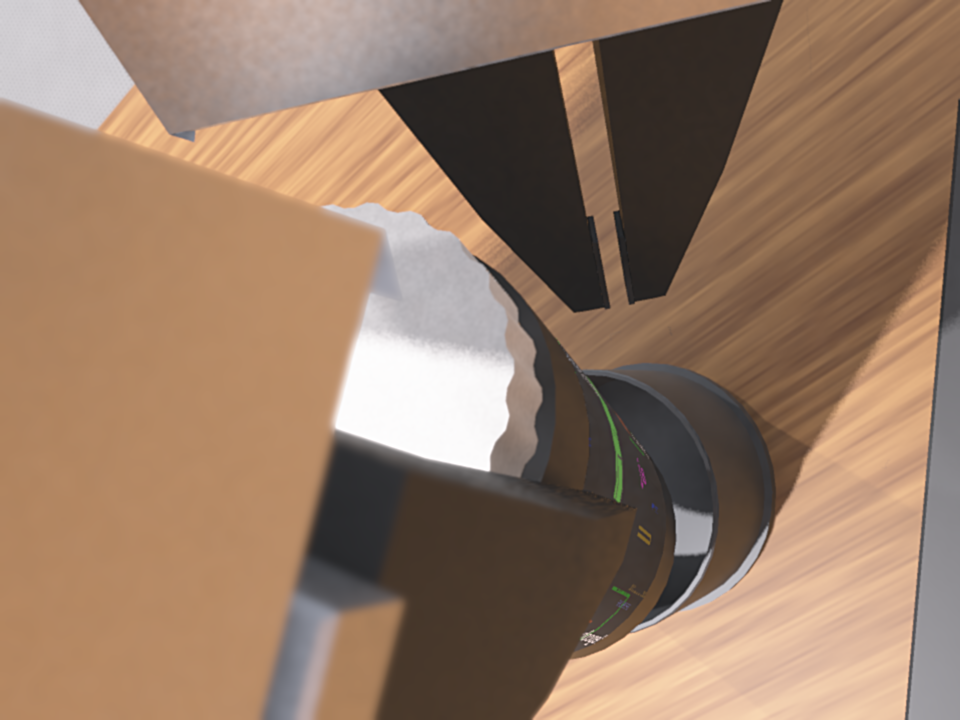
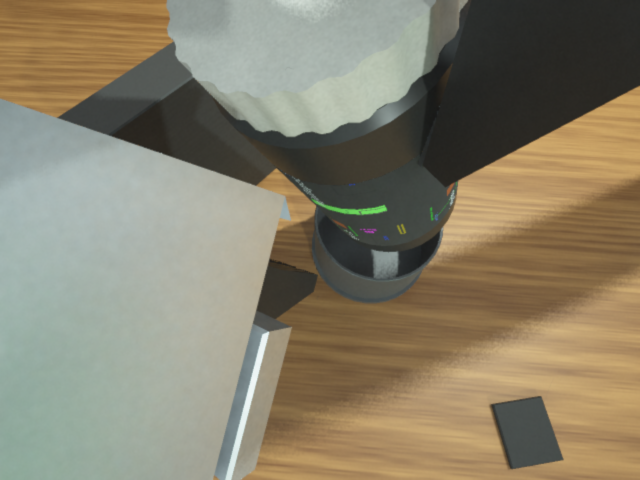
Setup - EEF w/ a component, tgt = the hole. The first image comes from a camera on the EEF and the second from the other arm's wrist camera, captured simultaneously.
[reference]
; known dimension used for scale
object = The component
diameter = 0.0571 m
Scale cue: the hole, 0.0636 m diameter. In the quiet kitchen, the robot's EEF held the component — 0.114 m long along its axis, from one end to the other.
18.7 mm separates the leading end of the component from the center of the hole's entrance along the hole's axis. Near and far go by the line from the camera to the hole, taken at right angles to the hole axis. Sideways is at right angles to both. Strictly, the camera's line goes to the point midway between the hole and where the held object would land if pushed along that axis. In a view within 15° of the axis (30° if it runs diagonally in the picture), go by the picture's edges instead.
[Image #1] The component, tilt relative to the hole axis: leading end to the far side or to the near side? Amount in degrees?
Far side, 16 degrees

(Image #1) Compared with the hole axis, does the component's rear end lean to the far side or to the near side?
Near side

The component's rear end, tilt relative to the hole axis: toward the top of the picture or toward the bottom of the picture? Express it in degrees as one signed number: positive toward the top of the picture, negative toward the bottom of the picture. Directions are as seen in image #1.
14

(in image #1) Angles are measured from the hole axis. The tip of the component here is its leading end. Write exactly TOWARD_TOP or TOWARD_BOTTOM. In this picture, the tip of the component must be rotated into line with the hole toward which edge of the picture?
TOWARD_TOP

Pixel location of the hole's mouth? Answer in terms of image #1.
(589, 502)

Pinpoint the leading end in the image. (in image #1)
(554, 533)

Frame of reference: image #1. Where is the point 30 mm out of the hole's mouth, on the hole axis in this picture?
(531, 516)

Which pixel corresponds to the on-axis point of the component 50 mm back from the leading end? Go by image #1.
(482, 490)

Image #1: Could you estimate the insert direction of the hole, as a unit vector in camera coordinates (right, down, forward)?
[0.52, 0.02, 0.85]

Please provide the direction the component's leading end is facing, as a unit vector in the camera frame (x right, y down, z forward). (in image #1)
[0.34, 0.32, 0.88]

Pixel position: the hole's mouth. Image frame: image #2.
(378, 218)

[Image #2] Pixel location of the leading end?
(391, 193)

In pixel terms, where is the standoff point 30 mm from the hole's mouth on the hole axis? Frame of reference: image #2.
(390, 188)

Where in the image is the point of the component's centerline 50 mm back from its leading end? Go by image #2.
(371, 140)

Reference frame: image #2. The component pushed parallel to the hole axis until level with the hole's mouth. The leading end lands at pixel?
(384, 211)

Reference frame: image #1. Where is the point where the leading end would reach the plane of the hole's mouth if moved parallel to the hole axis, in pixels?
(589, 523)

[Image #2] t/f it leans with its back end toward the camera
true

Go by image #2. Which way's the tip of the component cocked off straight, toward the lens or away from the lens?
Away

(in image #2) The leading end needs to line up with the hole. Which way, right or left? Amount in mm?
Left, 1.3 mm

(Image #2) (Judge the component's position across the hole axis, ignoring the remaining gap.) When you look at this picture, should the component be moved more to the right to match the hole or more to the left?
left
